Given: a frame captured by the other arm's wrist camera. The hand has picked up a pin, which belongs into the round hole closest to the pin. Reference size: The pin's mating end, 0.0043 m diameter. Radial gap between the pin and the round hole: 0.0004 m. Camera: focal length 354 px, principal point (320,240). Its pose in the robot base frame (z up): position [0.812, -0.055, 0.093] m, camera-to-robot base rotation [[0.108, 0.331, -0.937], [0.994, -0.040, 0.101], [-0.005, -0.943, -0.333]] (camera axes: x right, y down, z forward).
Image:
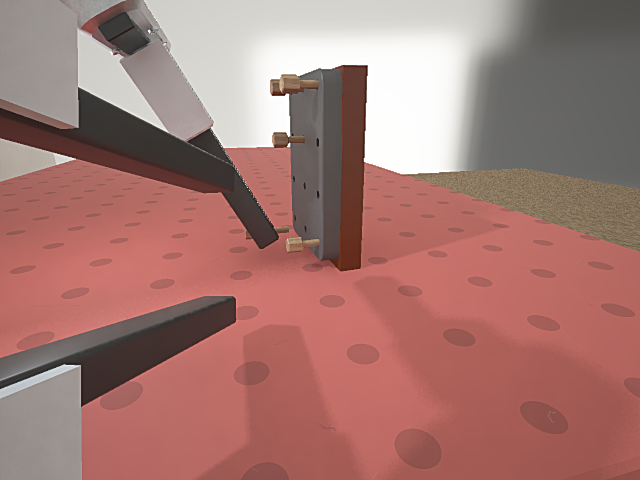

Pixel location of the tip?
(288,229)
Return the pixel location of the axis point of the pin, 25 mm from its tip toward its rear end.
(252,232)
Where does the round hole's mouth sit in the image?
(305,229)
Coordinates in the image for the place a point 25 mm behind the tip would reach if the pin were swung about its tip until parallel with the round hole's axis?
(252,233)
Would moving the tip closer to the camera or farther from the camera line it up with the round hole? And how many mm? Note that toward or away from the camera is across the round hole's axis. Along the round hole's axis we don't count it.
Unclear from this view: probably between 5 mm closer and 7 mm farther. I'd look again from closer, or from another side.
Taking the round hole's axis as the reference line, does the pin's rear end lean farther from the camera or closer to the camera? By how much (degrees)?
Farther, 2.7 deg
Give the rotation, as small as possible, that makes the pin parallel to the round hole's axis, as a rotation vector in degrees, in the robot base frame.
[0, 0, 3]
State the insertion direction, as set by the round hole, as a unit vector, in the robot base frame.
[-0.21, 0.98, 0.00]
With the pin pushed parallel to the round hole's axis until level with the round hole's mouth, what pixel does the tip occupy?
(305,227)
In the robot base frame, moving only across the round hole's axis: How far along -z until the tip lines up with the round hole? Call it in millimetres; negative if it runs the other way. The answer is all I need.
1
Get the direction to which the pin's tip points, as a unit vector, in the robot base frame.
[-0.16, 0.99, -0.01]
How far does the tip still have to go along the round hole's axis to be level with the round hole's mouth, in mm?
12 mm
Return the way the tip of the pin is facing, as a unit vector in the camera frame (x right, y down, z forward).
[0.96, -0.09, 0.25]
